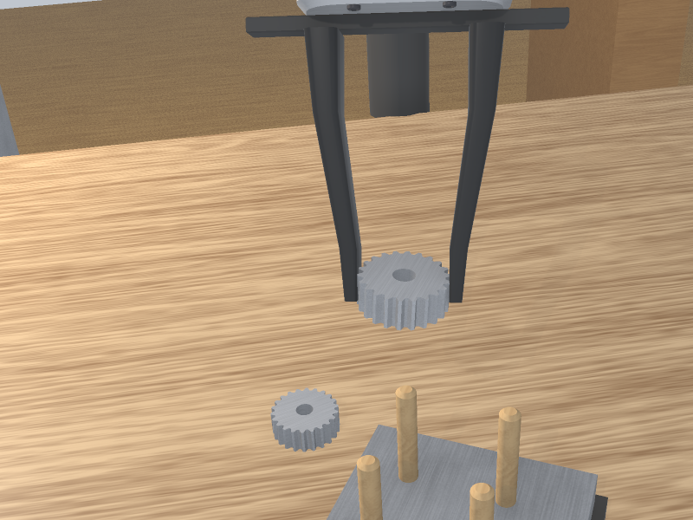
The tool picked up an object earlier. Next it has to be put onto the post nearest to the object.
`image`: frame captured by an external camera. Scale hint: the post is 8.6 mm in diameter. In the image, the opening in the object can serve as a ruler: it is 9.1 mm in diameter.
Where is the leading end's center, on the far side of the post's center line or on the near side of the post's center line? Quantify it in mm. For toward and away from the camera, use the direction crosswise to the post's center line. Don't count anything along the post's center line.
3.0 mm to the far side
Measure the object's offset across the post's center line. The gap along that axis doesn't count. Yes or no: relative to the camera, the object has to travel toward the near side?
Yes
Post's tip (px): [405, 389]
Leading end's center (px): [402, 303]
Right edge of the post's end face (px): [412, 389]
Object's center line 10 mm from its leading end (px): [403, 281]
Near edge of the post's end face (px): [406, 393]
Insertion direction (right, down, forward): [0.06, 0.86, 0.50]
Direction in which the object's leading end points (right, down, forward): [-0.01, 0.85, 0.52]
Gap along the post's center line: 40.0 mm
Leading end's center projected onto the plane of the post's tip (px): [405, 384]
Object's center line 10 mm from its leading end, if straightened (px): [402, 281]
